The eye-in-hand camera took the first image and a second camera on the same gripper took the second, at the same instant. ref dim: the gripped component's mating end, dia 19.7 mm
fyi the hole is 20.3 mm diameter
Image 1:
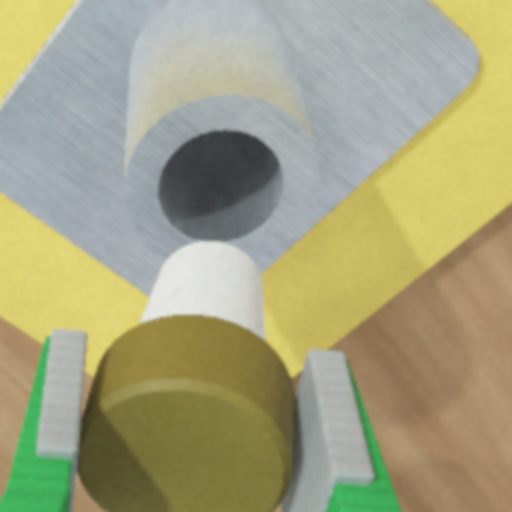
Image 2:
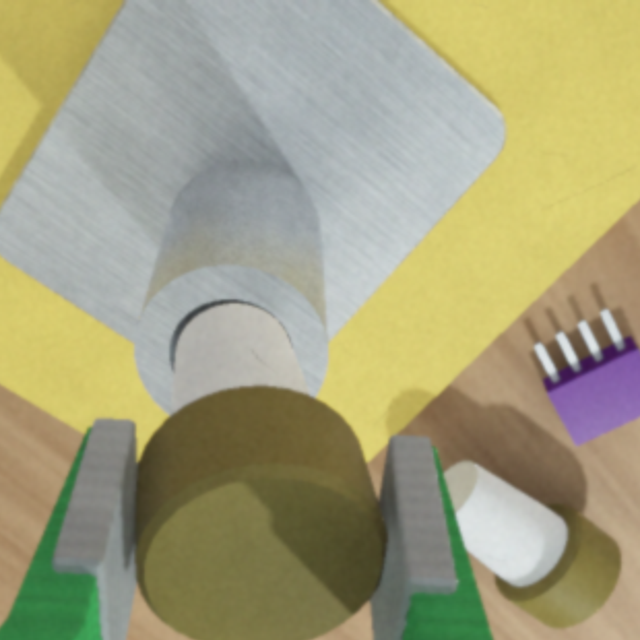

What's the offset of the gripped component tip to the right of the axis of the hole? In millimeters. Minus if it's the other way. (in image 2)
0.3

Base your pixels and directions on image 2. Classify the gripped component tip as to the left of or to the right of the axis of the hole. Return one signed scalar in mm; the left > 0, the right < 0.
-0.3
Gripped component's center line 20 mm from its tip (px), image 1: (197, 359)
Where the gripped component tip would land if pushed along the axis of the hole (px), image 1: (205, 236)
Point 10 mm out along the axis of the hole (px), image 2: (227, 388)
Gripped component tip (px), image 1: (209, 287)
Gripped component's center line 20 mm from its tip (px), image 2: (245, 437)
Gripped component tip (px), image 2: (233, 355)
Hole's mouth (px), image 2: (231, 356)
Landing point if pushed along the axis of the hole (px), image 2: (238, 305)

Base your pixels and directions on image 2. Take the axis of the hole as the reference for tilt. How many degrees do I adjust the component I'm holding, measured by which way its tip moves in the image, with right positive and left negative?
7.4°

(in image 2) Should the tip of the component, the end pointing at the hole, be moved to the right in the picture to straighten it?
Yes

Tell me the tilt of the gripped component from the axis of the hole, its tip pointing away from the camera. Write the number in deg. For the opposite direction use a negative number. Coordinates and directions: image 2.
-1.1

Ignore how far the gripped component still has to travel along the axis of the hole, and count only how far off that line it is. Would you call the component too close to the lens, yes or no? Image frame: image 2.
Yes

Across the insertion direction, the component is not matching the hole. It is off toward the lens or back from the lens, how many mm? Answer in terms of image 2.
Toward the lens, 9.1 mm.
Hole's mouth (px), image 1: (220, 188)
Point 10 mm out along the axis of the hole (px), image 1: (223, 219)

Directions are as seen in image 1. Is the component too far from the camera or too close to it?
Too far from the camera, by 8.6 mm.

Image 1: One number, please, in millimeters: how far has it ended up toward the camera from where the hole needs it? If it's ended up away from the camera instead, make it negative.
-8.6 mm
